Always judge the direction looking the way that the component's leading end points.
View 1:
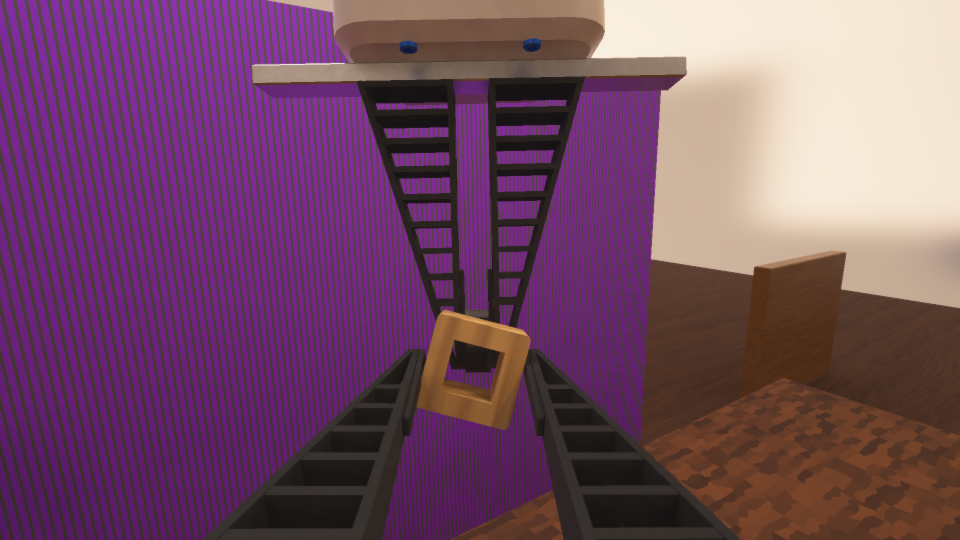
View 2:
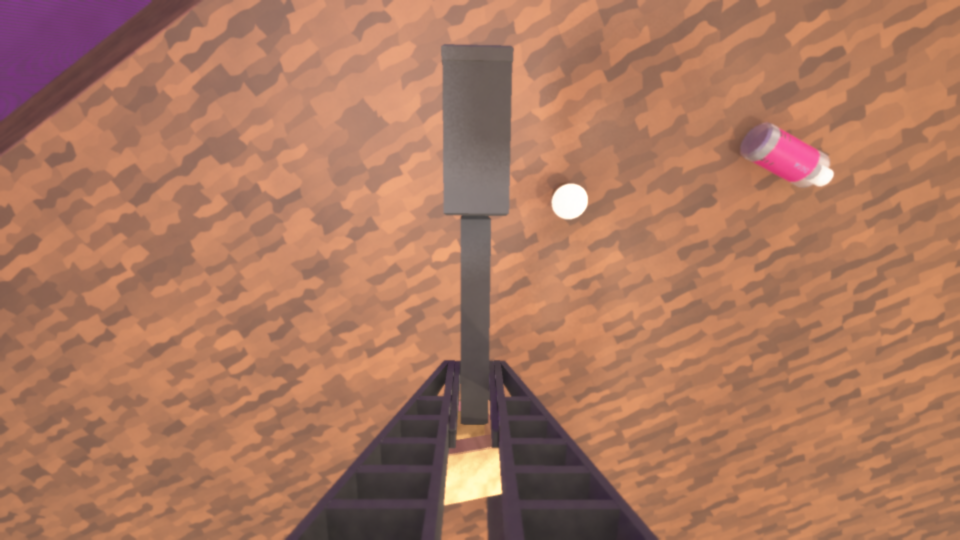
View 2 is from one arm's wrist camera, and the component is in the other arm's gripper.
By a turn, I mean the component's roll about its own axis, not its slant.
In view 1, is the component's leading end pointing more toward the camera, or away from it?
Away
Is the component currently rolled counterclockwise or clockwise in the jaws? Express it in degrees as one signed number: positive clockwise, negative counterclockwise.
14
